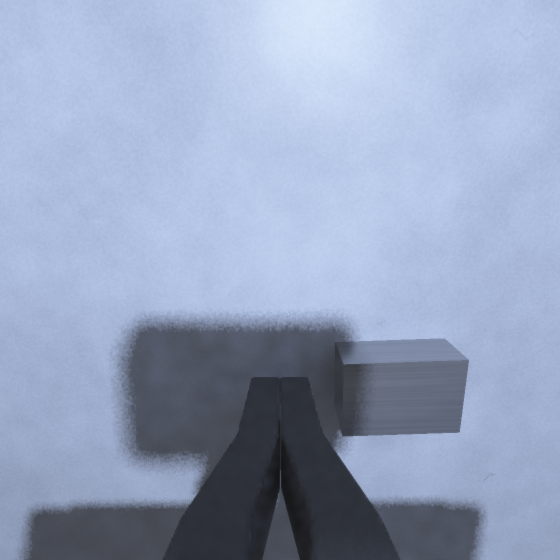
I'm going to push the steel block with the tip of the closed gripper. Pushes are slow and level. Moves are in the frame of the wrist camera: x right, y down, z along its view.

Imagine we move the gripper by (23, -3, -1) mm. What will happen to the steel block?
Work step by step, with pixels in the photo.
The push goes from (279, 404) to (350, 396).
In the photo, it goes mostly right.
The center of mass is at (395, 385). Projected to the push's height, it's at (398, 391).
The push's line passes through the center of mass.
Pushing right, through the center of mass, slides it with almost no turn.
Answer: It slides along with almost no turn.
